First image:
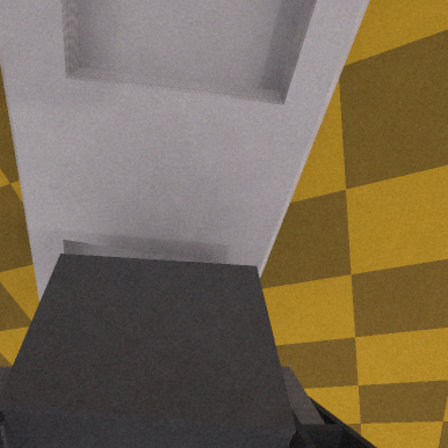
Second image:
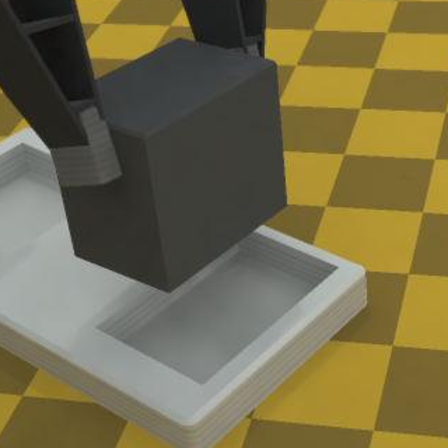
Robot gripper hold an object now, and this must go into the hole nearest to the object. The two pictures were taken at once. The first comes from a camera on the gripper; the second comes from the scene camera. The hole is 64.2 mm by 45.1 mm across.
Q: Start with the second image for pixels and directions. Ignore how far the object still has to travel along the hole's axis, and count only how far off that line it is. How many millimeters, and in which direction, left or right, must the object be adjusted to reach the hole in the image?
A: 7.1 mm, right

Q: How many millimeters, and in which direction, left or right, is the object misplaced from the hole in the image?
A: 7.1 mm, left

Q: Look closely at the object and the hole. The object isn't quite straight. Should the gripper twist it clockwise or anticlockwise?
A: clockwise

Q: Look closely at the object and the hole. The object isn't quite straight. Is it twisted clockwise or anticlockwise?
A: anticlockwise

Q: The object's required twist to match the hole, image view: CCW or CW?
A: CW

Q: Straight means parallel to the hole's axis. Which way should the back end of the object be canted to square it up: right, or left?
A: It should be canted left.

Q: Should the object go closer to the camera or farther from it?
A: Closer

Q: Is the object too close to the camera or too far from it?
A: Too far

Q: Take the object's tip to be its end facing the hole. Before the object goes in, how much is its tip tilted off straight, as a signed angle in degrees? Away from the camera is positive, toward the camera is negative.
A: -4°

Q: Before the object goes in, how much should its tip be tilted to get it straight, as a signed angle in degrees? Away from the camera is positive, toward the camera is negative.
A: +4°

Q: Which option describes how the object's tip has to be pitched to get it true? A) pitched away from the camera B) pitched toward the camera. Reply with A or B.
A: A
